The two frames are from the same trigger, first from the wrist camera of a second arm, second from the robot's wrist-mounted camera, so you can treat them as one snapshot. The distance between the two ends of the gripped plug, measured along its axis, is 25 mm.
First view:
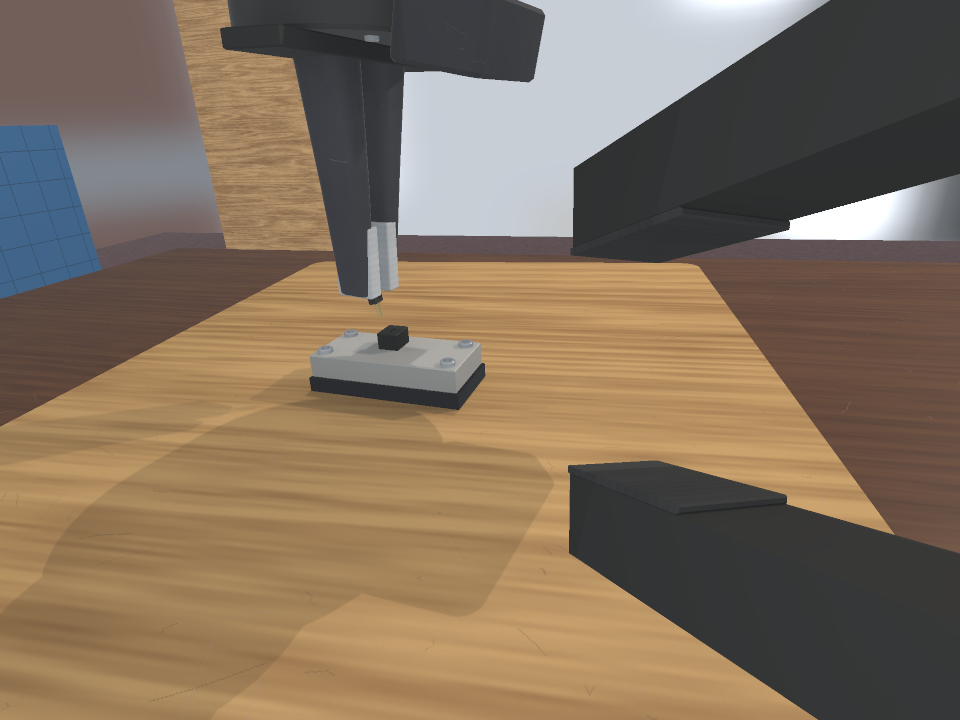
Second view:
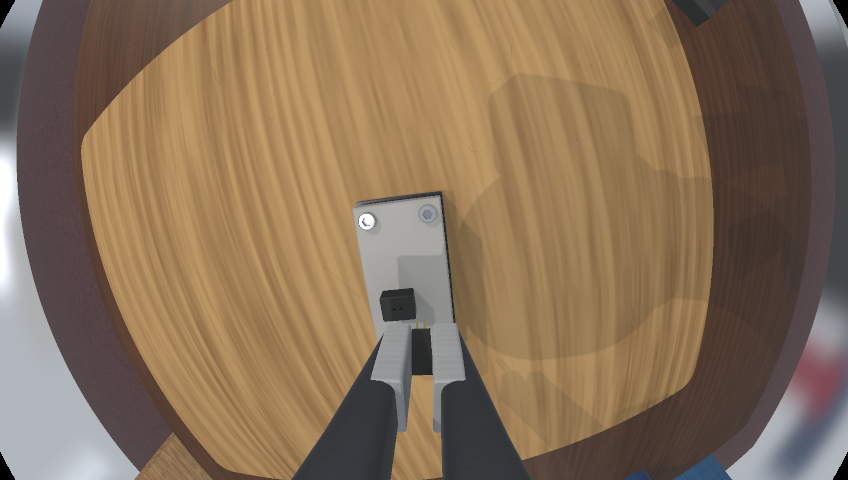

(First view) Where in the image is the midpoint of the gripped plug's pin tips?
(380, 316)
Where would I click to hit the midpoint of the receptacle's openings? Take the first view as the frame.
(392, 329)
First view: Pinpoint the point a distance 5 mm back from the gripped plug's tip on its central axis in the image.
(377, 306)
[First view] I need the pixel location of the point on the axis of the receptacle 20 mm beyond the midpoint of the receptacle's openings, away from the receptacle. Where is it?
(388, 288)
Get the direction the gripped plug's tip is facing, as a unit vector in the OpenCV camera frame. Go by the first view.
[0.21, 0.91, 0.35]
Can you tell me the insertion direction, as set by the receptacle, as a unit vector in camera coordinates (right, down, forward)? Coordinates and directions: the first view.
[0.04, 0.92, 0.39]
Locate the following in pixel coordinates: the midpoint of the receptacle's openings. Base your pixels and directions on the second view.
(397, 309)
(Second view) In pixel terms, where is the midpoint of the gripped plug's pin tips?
(420, 319)
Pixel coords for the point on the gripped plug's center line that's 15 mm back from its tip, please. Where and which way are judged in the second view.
(421, 348)
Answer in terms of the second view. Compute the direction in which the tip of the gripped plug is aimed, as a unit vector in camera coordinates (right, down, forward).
[-0.03, -0.38, 0.92]
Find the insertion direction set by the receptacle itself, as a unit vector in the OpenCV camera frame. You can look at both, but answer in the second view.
[0.01, -0.22, 0.98]
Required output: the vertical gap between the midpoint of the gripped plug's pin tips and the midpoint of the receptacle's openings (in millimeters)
9.4
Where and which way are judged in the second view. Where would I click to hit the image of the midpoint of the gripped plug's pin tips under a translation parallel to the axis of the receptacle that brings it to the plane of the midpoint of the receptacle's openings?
(421, 308)
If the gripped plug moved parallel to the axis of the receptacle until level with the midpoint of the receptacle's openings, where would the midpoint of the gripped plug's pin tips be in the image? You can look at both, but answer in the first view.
(382, 336)
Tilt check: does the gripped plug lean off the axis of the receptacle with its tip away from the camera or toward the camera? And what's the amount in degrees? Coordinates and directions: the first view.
4° toward
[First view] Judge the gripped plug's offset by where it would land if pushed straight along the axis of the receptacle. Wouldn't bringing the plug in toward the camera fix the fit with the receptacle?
No
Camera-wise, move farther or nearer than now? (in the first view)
Farther
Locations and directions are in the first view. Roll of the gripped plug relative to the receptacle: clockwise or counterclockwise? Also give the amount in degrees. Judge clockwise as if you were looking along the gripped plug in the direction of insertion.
Unclear from this view: probably between 19° clockwise and 10° counterclockwise. I'd look again from closer, or from another side.
